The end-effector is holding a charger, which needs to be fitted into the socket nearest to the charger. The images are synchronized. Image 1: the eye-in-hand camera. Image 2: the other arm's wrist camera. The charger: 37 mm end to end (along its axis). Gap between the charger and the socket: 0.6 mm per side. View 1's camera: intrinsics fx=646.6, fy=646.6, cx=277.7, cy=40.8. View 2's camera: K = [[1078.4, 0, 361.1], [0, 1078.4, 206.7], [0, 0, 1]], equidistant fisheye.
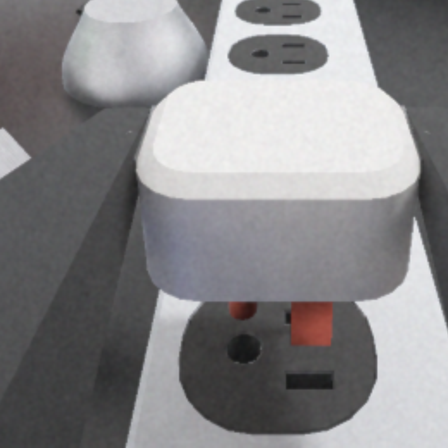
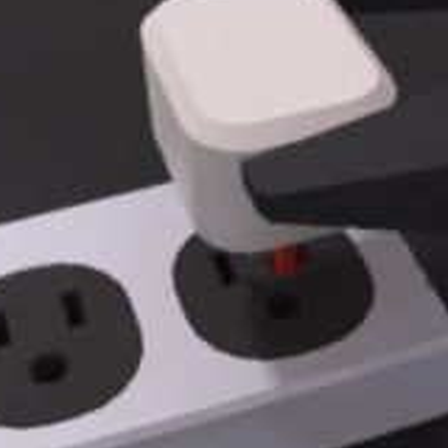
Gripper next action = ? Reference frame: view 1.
It's lined up and straight, so slide it straight in.

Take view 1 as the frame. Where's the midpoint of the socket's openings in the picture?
(278, 346)

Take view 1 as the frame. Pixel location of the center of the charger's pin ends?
(278, 310)

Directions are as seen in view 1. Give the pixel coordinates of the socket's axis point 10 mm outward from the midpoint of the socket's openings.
(277, 304)

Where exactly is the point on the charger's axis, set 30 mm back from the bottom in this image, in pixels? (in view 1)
(278, 162)

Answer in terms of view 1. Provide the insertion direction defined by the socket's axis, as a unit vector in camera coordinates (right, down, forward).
[0.00, 0.91, 0.42]

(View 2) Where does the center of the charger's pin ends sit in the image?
(271, 239)

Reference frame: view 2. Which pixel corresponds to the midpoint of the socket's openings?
(272, 278)

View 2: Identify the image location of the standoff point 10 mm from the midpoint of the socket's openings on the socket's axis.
(269, 234)

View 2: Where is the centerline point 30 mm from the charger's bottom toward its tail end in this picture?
(263, 84)

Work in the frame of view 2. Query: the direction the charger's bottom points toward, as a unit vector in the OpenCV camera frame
[-0.02, 0.74, 0.67]

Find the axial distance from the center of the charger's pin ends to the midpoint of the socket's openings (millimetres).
9 mm

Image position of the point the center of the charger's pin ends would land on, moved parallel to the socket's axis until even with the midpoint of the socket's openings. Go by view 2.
(273, 278)

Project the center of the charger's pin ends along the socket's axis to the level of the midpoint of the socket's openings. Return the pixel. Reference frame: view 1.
(278, 347)
